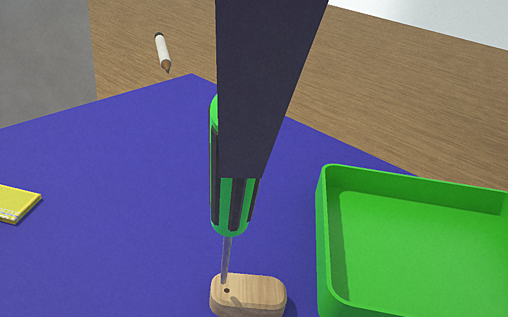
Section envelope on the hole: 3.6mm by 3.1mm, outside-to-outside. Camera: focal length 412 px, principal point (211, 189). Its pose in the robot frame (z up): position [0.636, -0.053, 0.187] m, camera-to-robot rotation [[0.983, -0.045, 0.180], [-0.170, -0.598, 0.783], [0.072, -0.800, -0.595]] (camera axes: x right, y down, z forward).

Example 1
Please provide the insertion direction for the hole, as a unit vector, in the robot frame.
[0.00, 0.00, -1.00]
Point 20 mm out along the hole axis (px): (230, 264)
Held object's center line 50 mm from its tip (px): (226, 252)

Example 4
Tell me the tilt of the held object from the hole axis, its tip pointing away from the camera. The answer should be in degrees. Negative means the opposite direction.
27.3
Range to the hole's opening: 22.9 cm

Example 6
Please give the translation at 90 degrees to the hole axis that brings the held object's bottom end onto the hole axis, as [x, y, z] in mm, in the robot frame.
[2.9, 0.9, 0.0]

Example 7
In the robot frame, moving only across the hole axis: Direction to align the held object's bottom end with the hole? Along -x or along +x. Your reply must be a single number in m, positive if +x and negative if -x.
0.0029
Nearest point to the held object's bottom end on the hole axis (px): (228, 280)
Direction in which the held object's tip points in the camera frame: [0.00, 0.44, 0.90]
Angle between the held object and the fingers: 0.0°

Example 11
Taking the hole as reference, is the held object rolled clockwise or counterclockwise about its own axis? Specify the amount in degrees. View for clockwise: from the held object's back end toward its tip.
Hard to tell from this view: somewhere between 41.0° clockwise and 8.0° counterclockwise. I'd look again from closer, or from another side.
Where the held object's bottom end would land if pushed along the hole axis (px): (221, 292)
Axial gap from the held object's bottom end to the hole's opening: 0.0084 m
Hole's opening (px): (226, 290)
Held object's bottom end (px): (223, 281)

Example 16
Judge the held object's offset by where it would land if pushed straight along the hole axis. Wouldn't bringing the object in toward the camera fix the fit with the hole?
No

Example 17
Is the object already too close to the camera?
Yes
